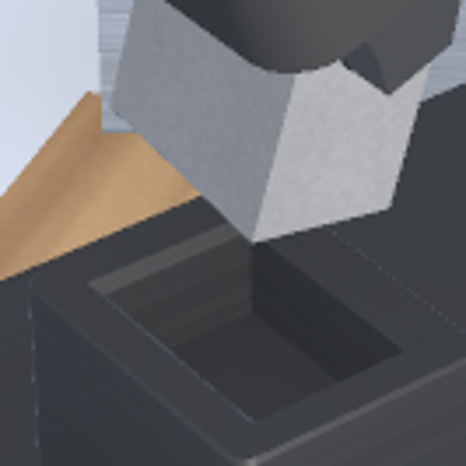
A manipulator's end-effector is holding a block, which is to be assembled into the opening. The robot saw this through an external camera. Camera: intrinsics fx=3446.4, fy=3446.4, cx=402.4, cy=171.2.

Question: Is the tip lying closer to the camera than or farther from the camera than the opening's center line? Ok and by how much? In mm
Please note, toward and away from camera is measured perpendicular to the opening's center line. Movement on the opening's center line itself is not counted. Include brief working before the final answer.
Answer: Tip at x=247, y=162, opening at x=252, y=312
Gap along the axis ≈ 9.9 mm
Pushed straight in, it lands at x=248, y=260
Its miss has a component of 52.6 px farther from the camera
Scale that way ≈ 7.25 px/mm
Offset = 52.6 / 7.25 = 7.3 mm
So: farther, 7.3 mm
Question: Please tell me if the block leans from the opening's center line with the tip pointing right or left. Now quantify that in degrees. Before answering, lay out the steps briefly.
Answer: Tip at x=247, y=162
10 mm back along its center line: x=273, y=60
If it were straight, that would be at x=246, y=59
The difference has a component of 27.4 px right
At about 12.51 px/mm, that's 27.4 / 12.51 = 2.2 mm
Its rear end leans asin(2.2 / 10) = 13° that way, so its tip points left
So: left, 13°
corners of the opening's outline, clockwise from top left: x=103, y=284, x=250, y=220, x=404, y=341, x=254, y=411
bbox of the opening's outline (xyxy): [103, 220, 404, 411]
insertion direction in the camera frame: [-0.02, 0.82, 0.57]
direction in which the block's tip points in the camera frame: [-0.24, 0.82, 0.53]
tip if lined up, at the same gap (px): x=251, y=213
